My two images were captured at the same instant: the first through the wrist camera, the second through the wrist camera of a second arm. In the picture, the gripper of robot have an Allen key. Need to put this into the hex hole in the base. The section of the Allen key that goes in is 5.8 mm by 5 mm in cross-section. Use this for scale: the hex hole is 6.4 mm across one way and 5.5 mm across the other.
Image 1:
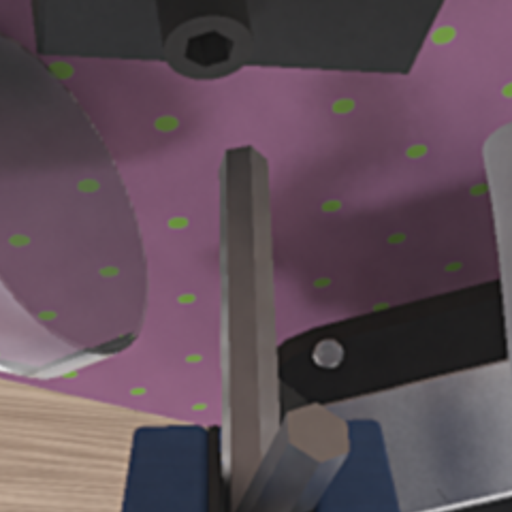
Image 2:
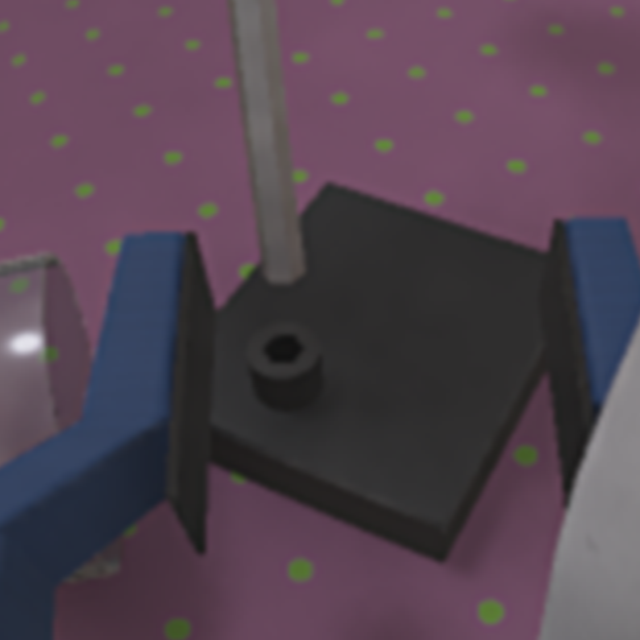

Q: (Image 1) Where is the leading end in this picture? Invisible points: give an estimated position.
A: (243, 162)
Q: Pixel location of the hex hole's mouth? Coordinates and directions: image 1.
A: (209, 49)
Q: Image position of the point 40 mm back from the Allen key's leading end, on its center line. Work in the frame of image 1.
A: (251, 444)
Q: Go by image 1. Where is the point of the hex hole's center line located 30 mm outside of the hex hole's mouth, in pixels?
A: (246, 271)
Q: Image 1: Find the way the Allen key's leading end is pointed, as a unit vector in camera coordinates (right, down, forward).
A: [-0.07, -0.85, 0.52]
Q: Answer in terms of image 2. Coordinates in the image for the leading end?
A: (284, 275)
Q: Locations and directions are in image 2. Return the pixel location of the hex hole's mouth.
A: (283, 349)
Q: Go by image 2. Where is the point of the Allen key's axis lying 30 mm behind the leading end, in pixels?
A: (257, 61)
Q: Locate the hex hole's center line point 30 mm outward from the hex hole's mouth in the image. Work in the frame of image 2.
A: (262, 192)
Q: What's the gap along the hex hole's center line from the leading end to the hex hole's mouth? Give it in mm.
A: 15.8 mm
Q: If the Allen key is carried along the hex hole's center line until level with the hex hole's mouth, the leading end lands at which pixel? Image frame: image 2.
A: (294, 352)
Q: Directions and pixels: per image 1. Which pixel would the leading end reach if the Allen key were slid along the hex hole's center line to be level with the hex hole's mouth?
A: (223, 49)
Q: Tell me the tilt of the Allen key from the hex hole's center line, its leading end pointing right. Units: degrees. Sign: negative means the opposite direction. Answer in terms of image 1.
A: 6
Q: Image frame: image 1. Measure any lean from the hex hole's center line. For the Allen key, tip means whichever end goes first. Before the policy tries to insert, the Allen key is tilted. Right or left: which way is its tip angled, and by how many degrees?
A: Right, 6 degrees
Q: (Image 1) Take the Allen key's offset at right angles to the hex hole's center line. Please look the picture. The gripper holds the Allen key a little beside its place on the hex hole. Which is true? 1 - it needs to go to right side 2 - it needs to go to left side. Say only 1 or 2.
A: 2
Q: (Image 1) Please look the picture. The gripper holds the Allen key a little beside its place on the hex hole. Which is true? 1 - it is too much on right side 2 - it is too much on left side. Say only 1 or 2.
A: 1
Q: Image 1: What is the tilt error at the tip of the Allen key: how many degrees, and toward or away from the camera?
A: 15° away from the camera
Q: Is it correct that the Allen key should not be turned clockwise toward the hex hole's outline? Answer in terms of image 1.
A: Yes
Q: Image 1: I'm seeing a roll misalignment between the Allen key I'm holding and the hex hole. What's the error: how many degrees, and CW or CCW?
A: 6° CW
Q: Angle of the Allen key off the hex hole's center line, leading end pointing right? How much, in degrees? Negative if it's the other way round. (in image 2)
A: 1
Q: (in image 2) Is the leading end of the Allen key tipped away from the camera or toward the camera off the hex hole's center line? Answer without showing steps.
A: toward
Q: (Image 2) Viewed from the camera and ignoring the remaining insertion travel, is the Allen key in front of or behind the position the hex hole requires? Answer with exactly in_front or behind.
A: in_front
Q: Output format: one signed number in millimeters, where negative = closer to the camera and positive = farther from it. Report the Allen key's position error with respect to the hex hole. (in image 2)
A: -0.9
